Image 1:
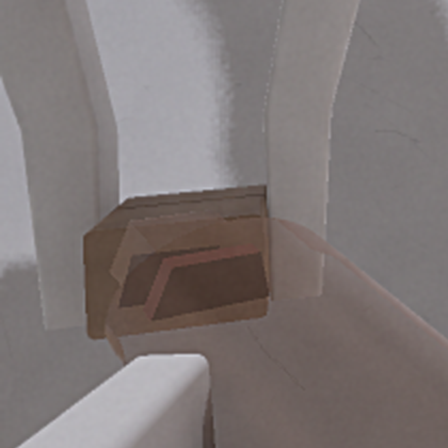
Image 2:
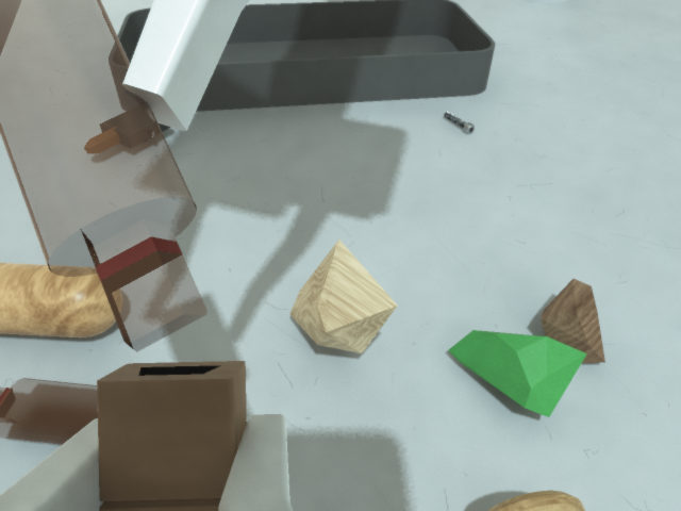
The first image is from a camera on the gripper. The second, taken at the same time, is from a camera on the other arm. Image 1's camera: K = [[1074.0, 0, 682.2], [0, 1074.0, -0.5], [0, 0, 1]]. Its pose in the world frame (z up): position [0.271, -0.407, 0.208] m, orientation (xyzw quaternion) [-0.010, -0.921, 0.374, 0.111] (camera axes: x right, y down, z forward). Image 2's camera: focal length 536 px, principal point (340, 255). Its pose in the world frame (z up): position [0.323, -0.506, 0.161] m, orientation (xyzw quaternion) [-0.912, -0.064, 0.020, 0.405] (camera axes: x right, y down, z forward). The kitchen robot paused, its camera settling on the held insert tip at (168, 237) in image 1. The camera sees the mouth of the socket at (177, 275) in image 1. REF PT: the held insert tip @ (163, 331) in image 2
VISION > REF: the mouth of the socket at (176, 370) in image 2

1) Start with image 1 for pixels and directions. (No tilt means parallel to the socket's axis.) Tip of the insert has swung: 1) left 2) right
1
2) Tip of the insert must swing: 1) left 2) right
2
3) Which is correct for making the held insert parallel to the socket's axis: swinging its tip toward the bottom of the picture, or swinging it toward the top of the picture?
down
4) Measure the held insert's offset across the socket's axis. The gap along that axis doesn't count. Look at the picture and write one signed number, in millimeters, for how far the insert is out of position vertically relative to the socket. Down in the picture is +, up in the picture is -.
-4.9 mm
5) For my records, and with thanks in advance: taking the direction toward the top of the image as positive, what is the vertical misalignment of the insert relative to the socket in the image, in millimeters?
+4.9 mm
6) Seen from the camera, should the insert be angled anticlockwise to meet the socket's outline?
Yes
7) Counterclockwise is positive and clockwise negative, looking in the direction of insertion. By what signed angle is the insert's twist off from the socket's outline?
-5°
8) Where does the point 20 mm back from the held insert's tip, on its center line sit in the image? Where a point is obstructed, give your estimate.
(259, 328)
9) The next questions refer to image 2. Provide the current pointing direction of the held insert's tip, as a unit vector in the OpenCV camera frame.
[0.46, 0.85, -0.27]
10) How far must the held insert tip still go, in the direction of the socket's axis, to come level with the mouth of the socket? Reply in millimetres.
5.9 mm
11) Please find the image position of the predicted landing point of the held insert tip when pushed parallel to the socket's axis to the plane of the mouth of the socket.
(164, 379)
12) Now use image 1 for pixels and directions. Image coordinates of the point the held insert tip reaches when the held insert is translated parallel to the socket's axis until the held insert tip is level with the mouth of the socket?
(176, 227)
